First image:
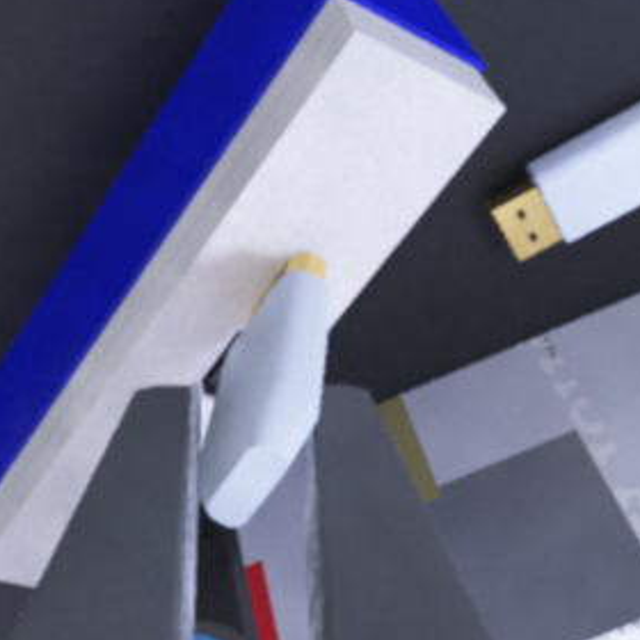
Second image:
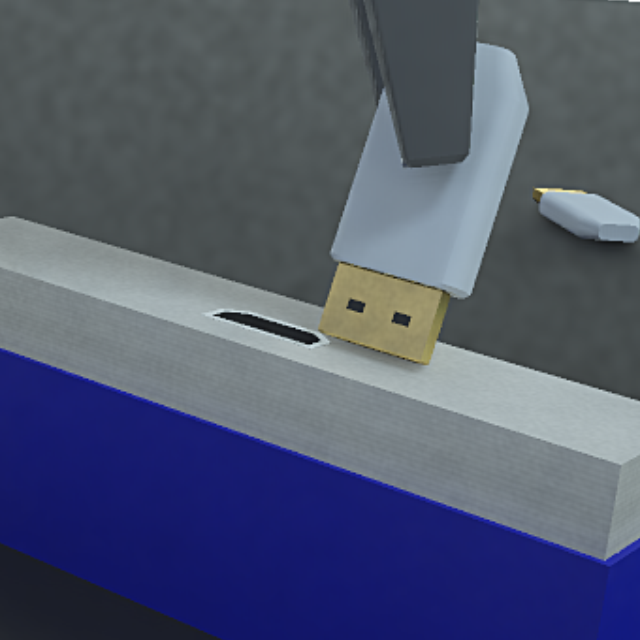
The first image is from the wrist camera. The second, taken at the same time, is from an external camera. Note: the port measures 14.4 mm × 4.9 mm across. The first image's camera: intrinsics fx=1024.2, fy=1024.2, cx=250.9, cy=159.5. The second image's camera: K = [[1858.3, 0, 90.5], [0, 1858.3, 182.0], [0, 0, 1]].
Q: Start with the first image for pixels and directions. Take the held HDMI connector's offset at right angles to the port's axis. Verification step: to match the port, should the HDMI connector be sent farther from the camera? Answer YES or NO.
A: YES

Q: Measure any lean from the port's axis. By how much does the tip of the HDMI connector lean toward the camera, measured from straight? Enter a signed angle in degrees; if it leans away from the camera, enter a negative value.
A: -14°

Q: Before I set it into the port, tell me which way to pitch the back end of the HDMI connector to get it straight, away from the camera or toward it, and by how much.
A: Away from the camera by 14°

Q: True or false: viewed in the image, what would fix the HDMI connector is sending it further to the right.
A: False

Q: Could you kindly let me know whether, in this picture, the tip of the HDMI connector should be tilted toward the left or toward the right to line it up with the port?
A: The tip should be tilted toward the left.

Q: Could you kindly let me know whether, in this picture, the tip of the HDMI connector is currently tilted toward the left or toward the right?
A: The tip is tilted toward the right.
